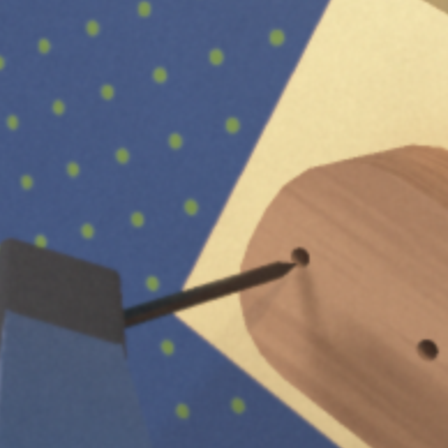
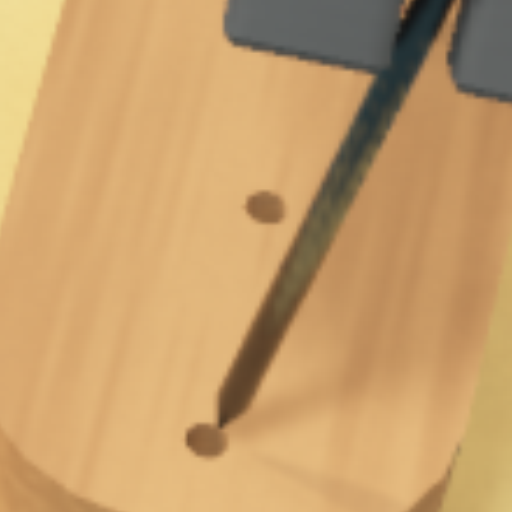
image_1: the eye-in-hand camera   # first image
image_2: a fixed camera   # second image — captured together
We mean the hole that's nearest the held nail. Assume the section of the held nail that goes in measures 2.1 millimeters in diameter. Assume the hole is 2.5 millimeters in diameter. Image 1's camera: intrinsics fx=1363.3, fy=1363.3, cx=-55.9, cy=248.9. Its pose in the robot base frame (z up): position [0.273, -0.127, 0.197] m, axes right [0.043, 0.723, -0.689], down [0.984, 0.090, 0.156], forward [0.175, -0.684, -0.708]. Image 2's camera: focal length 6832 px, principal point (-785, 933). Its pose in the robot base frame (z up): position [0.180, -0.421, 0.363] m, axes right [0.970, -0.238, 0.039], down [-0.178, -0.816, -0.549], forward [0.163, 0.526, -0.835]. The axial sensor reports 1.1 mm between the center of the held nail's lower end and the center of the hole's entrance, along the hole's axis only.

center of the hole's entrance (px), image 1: (300, 257)
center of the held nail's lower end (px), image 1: (295, 264)
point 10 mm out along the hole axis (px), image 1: (255, 272)
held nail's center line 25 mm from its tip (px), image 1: (147, 311)
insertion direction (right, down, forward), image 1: [0.69, -0.16, 0.71]
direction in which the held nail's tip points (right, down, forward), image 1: [0.78, -0.19, 0.60]
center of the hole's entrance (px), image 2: (206, 440)
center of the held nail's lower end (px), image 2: (219, 426)
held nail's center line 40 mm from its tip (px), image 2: (415, 36)
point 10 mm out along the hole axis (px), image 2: (235, 331)
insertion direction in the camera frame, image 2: [-0.04, 0.55, 0.83]
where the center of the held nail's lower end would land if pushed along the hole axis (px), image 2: (216, 438)
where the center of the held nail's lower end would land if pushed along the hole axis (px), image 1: (300, 263)
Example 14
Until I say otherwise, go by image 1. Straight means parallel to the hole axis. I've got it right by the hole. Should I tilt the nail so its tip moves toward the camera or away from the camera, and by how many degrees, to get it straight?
Tip away from the camera, 8.5°
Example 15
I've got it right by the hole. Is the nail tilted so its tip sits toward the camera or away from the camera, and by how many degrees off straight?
Tip toward the camera, 8.5°
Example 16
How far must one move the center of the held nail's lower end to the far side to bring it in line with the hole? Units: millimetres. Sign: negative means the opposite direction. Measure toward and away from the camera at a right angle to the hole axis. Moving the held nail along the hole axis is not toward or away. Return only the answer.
-0.2
